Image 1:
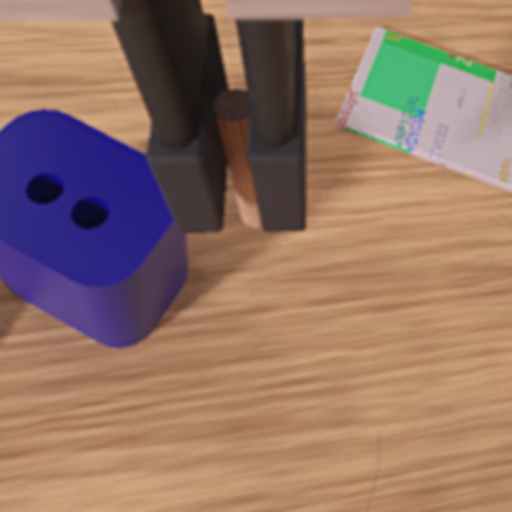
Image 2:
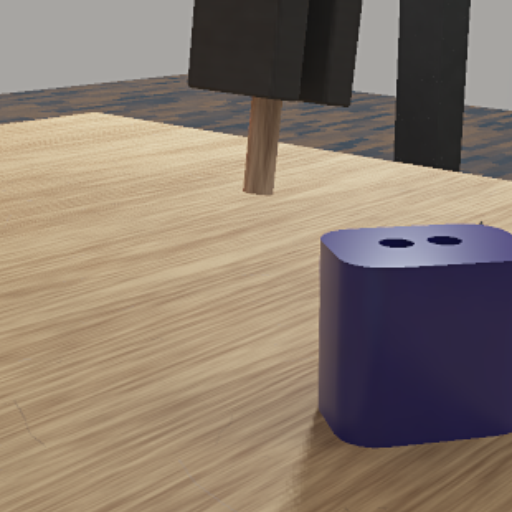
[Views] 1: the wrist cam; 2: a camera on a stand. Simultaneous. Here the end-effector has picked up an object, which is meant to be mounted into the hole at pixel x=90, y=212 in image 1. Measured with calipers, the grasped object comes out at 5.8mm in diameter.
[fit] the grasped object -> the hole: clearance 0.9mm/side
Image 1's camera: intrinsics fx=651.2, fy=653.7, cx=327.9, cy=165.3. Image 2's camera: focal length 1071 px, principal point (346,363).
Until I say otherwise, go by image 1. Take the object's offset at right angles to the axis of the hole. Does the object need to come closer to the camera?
No.

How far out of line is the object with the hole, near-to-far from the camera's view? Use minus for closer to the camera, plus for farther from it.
-11.7 mm

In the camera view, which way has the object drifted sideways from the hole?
To the right

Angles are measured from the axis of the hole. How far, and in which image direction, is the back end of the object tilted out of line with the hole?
9° to the left
